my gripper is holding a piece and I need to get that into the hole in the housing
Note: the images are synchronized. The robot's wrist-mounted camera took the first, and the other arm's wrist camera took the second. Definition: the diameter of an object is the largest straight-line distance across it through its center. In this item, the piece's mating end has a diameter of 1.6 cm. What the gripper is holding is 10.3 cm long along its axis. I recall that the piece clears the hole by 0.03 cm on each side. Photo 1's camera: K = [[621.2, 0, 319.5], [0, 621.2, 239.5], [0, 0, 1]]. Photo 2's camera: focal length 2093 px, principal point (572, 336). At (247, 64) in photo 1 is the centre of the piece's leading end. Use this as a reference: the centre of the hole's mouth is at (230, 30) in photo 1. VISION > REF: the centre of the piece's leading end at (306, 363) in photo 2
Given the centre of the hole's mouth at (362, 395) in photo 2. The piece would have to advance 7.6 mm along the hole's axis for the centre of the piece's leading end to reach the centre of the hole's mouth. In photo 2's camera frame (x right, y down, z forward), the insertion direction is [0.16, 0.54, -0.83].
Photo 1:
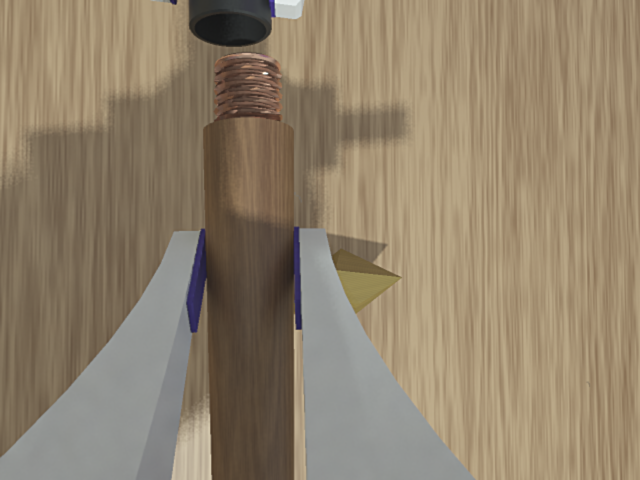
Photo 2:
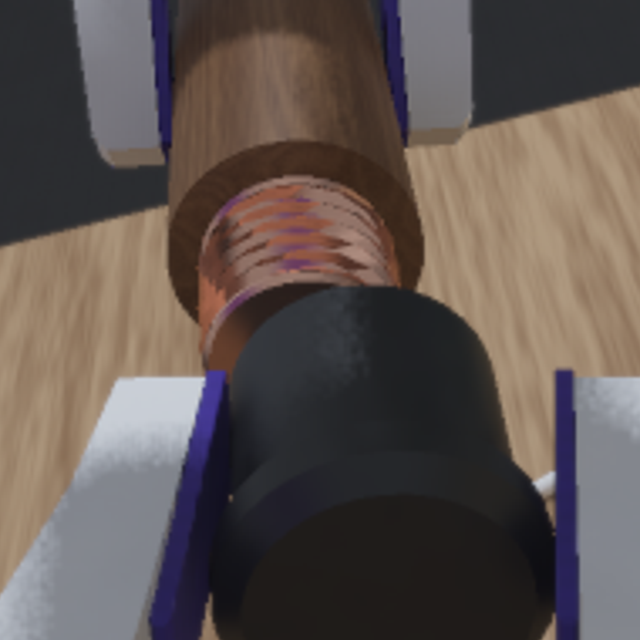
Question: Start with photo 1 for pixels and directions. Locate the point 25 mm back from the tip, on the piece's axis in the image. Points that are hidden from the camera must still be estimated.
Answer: (249, 169)
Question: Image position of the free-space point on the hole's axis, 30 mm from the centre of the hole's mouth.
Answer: (231, 156)
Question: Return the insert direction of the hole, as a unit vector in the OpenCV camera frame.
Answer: [-0.03, -0.99, 0.12]
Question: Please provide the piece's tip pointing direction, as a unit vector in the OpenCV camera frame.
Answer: [-0.03, -0.99, 0.12]
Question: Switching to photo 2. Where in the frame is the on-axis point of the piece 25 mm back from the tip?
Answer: (291, 201)
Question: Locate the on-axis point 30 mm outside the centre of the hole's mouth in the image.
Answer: (336, 192)
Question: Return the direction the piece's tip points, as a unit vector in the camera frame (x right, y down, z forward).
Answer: [0.16, 0.54, -0.83]
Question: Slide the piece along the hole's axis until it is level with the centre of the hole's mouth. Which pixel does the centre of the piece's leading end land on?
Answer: (311, 421)
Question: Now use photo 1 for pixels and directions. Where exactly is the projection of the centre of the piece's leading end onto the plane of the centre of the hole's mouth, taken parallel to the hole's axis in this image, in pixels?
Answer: (247, 34)
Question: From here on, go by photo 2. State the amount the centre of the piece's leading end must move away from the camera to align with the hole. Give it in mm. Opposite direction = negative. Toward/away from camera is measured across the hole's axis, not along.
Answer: -1.8
